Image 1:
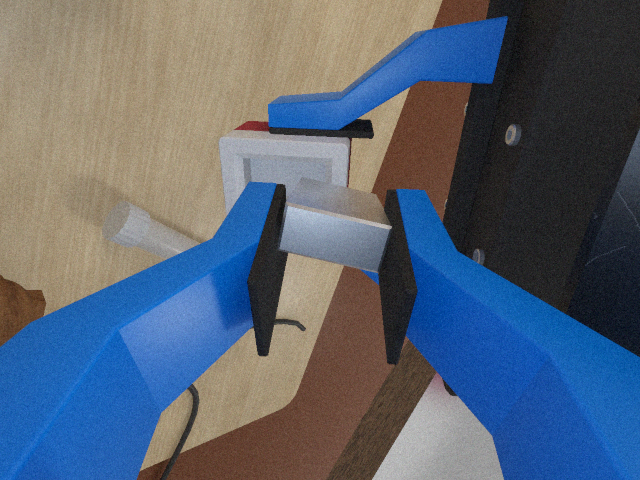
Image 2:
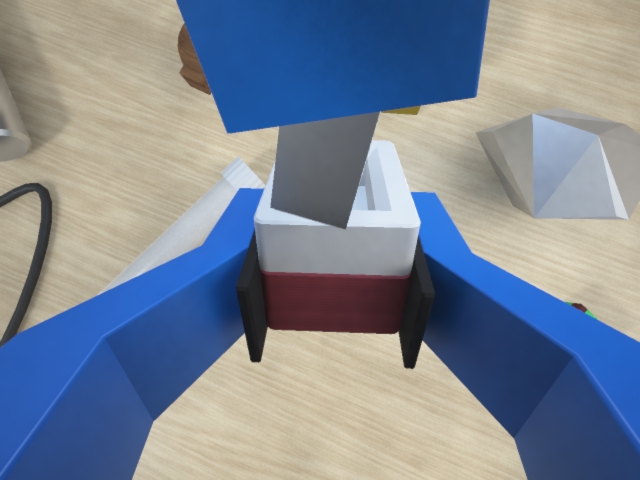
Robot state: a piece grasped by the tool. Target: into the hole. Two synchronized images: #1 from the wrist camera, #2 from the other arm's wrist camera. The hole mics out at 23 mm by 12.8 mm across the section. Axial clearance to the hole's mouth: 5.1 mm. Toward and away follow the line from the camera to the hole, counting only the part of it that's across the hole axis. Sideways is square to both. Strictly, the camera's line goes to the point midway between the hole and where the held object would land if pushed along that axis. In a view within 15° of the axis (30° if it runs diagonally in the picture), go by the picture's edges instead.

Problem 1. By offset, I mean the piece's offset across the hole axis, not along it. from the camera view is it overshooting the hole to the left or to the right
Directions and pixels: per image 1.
to the right

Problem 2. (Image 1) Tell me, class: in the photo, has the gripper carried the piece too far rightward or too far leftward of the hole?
It has carried it too far rightward.

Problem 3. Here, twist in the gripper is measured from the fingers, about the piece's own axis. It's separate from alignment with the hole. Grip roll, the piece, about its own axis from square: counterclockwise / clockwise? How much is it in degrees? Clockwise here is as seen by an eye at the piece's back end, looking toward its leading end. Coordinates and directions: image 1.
Clockwise, 10 deg

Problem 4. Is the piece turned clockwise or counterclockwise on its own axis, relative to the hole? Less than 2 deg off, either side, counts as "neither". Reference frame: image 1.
Clockwise

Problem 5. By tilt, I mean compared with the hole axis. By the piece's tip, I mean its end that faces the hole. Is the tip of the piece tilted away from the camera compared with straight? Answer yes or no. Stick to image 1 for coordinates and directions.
yes

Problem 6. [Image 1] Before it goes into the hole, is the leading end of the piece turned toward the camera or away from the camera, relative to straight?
away
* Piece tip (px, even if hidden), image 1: (334, 202)
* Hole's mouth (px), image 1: (282, 185)
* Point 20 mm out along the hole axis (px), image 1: (263, 215)
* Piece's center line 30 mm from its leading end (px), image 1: (333, 238)
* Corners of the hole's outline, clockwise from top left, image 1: (240, 160), (324, 165), (323, 209), (244, 203)
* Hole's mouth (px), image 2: (337, 172)
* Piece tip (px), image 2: (324, 183)
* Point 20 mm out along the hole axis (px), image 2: (341, 49)
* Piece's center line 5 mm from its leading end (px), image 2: (331, 151)
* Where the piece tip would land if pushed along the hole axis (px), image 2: (324, 214)
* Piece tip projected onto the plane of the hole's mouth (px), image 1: (336, 195)
